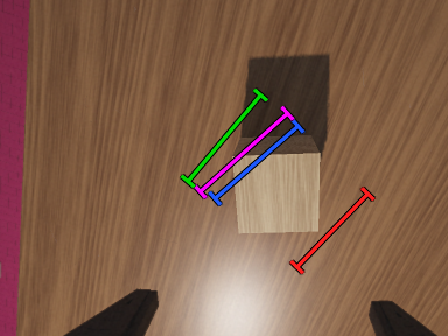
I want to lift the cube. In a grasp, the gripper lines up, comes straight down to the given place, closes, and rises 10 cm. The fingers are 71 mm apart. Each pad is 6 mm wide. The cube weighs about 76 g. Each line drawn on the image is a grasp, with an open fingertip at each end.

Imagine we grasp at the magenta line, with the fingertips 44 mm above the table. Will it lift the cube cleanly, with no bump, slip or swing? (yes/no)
no
